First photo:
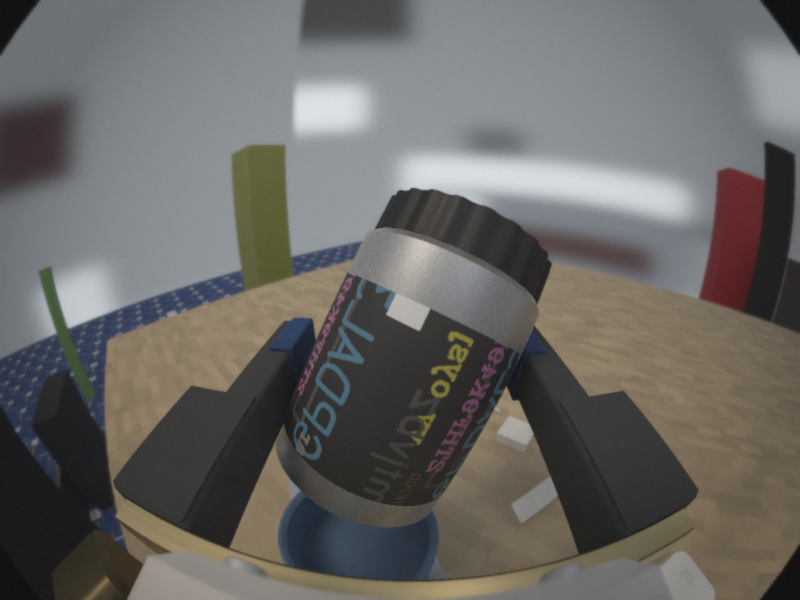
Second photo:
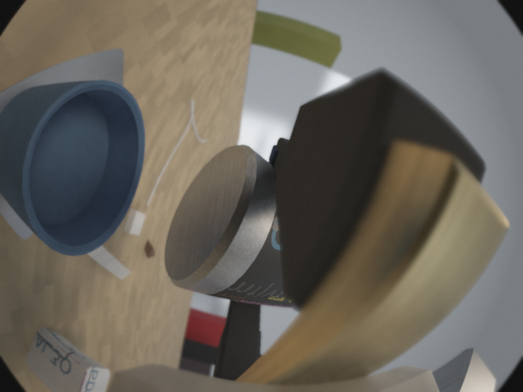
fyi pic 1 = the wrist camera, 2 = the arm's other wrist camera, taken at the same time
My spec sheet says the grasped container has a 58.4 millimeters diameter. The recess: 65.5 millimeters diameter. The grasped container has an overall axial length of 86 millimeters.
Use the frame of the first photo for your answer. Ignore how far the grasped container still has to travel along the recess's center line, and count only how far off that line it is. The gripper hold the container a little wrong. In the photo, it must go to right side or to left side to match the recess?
Left side

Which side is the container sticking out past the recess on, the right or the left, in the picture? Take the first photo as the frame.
right

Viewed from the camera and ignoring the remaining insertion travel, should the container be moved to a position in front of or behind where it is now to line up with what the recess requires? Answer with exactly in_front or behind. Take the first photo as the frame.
in_front

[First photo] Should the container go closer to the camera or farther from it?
Closer

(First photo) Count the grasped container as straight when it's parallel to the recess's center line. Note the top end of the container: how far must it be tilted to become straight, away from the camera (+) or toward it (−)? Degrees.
-14°

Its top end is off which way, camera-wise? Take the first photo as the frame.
Away from the camera.

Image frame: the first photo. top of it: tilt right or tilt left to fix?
left

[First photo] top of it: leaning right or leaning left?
right
